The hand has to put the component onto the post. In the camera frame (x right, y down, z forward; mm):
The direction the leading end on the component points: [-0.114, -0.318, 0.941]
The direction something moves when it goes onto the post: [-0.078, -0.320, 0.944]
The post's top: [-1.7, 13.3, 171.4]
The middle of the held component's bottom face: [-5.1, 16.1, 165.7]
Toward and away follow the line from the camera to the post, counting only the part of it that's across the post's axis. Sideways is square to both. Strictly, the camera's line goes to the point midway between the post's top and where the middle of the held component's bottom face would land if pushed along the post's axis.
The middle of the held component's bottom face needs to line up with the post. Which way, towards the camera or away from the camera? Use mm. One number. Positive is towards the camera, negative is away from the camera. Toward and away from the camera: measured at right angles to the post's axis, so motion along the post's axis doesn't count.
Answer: +0.4

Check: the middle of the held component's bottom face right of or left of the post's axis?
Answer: left

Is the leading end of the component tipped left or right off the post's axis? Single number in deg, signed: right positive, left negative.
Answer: -2
